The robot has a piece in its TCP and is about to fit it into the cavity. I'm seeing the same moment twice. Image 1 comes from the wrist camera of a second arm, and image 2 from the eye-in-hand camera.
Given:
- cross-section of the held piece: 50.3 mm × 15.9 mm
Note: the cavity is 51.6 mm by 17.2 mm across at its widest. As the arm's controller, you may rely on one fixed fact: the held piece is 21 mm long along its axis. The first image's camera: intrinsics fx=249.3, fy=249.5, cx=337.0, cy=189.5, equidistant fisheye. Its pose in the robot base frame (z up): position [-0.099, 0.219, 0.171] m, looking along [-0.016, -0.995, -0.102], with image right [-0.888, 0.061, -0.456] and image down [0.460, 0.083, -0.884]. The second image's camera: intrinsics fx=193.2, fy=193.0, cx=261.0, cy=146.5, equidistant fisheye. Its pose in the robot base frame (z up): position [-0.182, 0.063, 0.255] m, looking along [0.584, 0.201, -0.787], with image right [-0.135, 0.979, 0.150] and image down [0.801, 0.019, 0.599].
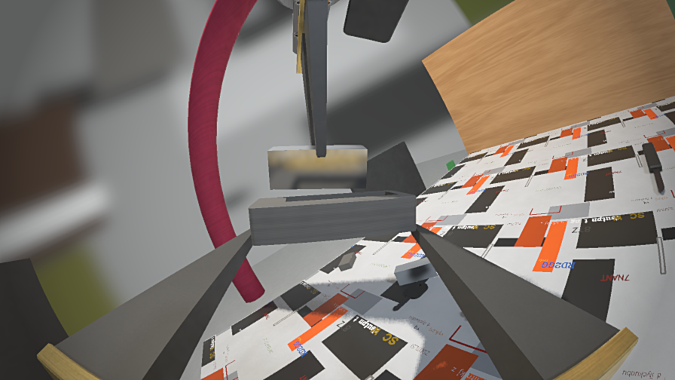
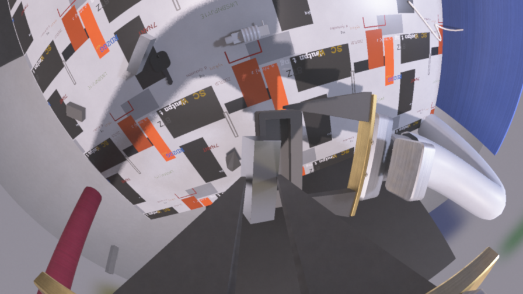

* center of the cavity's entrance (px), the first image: (340, 196)
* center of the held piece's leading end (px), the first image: (318, 184)
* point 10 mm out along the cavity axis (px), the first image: (339, 174)
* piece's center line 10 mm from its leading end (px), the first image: (317, 166)
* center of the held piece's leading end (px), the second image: (252, 173)
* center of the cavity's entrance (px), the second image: (279, 156)
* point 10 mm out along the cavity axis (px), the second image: (283, 160)
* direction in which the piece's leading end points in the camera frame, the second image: [-0.41, -0.18, 0.90]
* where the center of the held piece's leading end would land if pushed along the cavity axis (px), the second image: (251, 171)
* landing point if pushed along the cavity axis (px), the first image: (318, 193)

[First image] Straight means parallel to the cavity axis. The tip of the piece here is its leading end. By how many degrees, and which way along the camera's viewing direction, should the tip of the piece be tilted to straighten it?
13° toward the camera

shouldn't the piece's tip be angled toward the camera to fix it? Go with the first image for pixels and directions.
yes

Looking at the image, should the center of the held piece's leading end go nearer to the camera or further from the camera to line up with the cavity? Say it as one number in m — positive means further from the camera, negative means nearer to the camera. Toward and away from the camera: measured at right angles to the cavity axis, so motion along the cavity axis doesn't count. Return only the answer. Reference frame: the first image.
-0.019

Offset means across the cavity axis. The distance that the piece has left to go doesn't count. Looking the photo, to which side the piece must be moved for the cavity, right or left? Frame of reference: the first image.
Right

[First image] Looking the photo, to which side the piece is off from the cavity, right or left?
Left

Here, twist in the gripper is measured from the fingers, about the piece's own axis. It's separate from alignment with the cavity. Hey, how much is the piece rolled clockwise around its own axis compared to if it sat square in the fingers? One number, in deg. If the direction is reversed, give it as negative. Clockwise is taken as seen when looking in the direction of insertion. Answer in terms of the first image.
+7

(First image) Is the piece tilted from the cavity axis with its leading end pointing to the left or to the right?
left

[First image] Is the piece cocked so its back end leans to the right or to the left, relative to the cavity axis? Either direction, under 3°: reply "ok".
ok

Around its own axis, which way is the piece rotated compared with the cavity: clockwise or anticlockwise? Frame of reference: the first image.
clockwise
